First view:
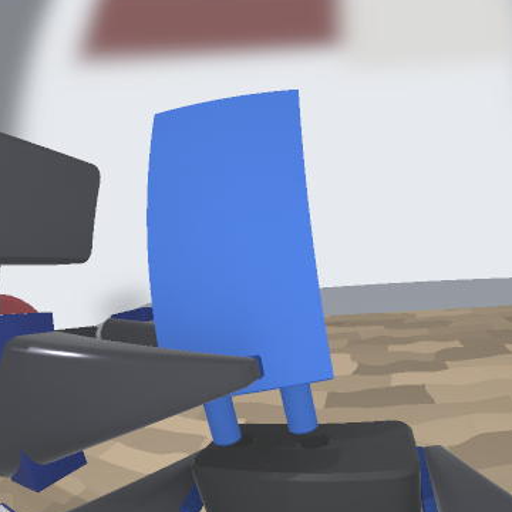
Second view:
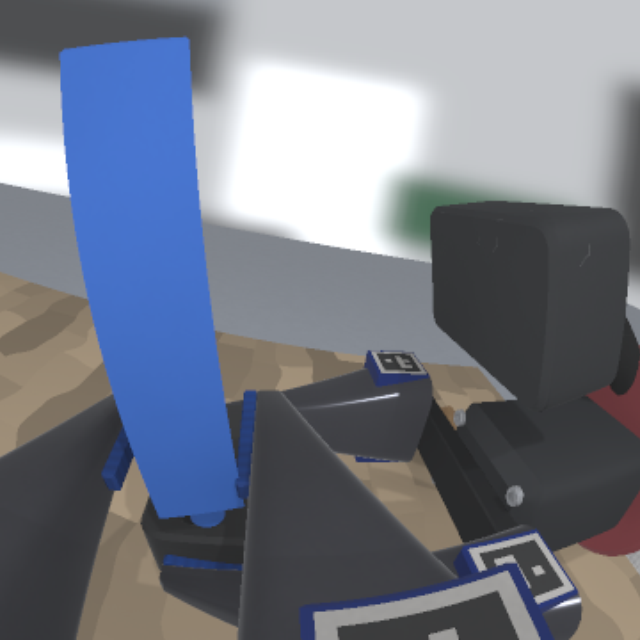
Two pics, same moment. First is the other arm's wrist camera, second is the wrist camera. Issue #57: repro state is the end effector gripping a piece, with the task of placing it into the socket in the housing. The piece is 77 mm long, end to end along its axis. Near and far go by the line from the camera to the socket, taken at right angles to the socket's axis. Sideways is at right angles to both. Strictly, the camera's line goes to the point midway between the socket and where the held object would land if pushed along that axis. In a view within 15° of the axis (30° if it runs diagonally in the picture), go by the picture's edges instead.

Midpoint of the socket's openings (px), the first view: (275, 440)
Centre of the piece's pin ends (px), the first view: (265, 435)
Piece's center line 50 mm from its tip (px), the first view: (229, 212)
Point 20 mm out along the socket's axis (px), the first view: (262, 354)
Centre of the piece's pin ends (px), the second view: (202, 482)
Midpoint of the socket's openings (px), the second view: (202, 480)
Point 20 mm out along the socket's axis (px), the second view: (189, 406)
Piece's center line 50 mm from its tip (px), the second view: (154, 253)
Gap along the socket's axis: 1.3 mm
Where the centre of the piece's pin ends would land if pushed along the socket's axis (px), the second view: (203, 486)
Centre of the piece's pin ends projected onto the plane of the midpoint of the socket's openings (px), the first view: (266, 441)

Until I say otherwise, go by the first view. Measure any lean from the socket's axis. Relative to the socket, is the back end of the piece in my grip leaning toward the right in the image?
No

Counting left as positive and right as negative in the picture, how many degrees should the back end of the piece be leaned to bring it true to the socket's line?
-3.9°

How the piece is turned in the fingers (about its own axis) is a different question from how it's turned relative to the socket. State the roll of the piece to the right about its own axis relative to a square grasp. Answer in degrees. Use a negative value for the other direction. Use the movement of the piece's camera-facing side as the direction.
14.0

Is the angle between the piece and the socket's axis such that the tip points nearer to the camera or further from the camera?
Nearer

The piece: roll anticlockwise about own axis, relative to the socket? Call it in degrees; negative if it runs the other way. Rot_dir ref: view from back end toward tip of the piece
14.0

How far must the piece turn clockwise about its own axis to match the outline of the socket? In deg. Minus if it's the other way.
14.0
